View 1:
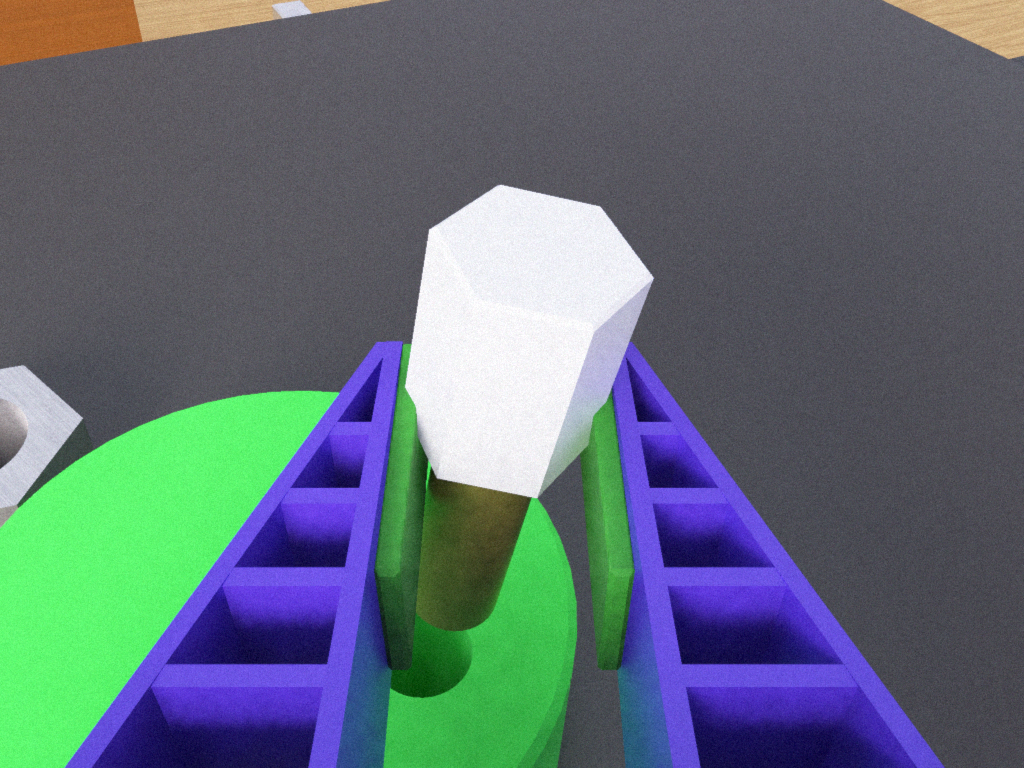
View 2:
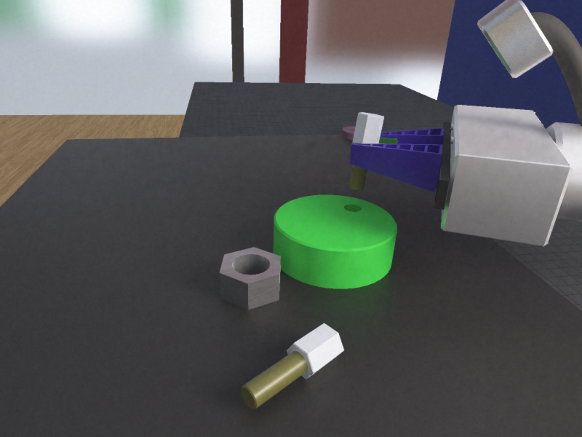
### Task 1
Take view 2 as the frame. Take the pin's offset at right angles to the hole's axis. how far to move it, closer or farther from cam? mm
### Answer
closer, 4.1 mm
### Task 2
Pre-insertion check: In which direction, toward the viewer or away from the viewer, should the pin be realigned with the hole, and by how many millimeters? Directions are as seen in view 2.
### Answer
Toward the viewer, 4.1 mm
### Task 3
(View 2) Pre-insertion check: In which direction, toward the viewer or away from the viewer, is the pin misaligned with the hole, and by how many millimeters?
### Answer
Away from the viewer, 4.1 mm
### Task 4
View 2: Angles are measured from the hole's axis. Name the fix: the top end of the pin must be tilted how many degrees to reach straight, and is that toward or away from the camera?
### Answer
7.5 degrees toward the camera
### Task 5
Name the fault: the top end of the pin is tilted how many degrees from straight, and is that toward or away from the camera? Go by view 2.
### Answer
7.5 degrees away from the camera
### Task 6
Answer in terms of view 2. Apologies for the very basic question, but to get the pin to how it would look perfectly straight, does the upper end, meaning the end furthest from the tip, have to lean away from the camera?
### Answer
No
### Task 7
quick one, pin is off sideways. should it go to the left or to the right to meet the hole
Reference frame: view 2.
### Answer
to the left
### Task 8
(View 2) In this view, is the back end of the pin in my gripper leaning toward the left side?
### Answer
No
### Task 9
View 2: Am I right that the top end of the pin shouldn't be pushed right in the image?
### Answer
Yes
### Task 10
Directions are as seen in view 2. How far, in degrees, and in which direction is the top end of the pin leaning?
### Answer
5.2° to the right
